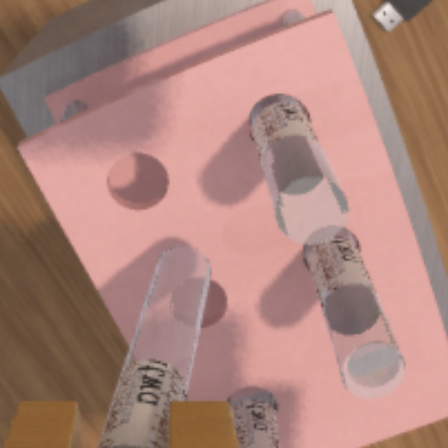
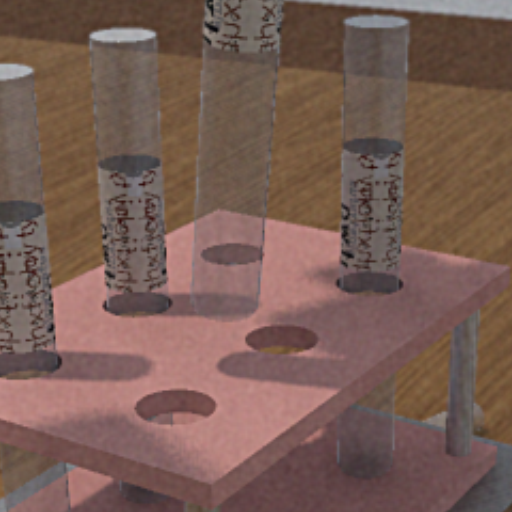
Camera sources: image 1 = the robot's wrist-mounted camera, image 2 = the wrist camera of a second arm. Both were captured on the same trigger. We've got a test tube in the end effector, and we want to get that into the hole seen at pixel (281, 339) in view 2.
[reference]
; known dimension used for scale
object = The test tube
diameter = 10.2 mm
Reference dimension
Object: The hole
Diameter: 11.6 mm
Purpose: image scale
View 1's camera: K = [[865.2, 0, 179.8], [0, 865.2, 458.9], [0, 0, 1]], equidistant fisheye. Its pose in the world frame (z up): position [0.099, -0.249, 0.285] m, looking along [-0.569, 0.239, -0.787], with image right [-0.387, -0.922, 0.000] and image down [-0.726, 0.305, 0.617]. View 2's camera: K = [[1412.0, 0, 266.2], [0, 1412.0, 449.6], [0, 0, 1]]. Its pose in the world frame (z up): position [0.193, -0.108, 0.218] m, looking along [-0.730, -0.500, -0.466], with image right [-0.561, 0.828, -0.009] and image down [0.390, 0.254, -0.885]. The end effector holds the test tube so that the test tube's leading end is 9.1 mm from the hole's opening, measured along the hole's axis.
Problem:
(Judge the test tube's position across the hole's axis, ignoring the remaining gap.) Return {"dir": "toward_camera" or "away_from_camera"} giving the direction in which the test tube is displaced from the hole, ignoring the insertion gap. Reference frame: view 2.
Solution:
{"dir": "toward_camera"}

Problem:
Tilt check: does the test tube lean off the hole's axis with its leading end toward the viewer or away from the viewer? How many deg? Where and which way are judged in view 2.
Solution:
Away, 5 degrees
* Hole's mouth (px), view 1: (198, 302)
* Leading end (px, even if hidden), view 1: (184, 267)
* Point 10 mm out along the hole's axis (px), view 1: (199, 327)
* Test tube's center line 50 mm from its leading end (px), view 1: (142, 429)
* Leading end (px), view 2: (224, 307)
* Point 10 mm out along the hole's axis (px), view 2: (281, 279)
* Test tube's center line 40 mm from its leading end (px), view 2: (241, 40)
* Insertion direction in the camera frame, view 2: [0.01, 0.88, 0.47]
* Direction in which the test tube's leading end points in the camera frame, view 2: [-0.07, 0.84, 0.54]
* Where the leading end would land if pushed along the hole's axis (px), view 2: (225, 363)
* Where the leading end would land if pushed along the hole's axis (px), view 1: (184, 247)

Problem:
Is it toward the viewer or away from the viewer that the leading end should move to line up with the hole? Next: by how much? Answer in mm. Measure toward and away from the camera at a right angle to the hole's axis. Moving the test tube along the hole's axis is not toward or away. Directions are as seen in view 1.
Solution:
Away, 12 mm
